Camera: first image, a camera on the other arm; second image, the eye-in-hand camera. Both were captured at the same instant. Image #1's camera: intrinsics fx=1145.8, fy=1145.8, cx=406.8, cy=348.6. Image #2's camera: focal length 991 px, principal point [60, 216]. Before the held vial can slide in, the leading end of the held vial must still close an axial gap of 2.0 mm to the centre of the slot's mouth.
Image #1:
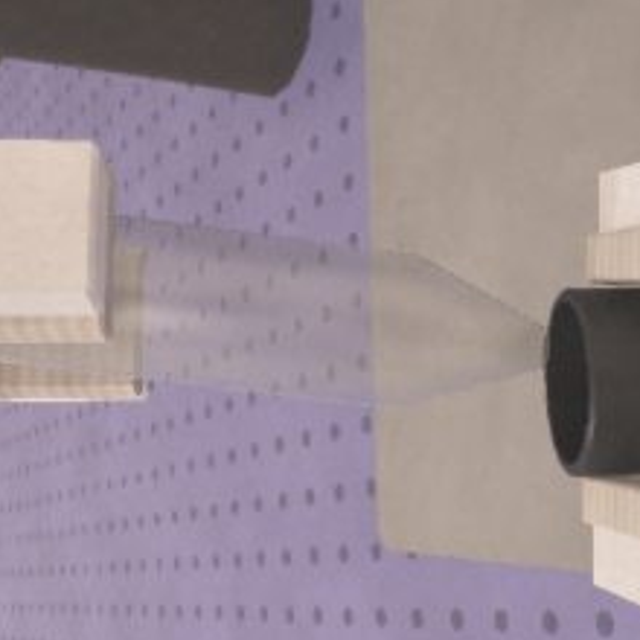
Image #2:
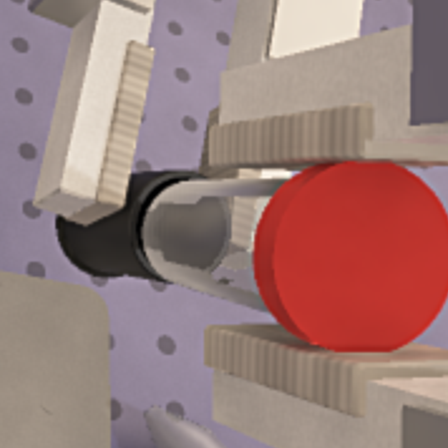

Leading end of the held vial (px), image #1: [546, 348]
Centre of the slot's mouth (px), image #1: [566, 382]
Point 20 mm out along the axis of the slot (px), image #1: [405, 387]
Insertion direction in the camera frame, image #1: [0.99, -0.03, 0.12]
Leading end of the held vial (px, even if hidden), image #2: [166, 229]
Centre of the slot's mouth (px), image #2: [182, 227]
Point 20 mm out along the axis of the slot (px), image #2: [232, 230]
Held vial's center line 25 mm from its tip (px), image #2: [208, 235]
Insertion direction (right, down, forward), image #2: [-0.34, -0.02, 0.94]
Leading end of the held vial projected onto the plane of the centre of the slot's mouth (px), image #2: [161, 229]
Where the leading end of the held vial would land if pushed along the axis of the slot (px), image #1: [561, 348]
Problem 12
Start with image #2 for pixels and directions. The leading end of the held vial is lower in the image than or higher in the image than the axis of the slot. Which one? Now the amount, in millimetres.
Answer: 0.7 mm lower
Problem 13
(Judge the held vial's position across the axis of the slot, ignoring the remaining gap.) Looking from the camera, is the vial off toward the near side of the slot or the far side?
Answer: Near side
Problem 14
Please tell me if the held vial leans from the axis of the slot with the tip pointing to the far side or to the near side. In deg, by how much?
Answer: 9° to the far side
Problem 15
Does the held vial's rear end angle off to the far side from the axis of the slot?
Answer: No
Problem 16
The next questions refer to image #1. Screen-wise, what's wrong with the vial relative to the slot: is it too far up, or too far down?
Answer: It's too far up on the screen.
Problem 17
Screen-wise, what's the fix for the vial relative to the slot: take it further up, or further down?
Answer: Take it further down on the screen.
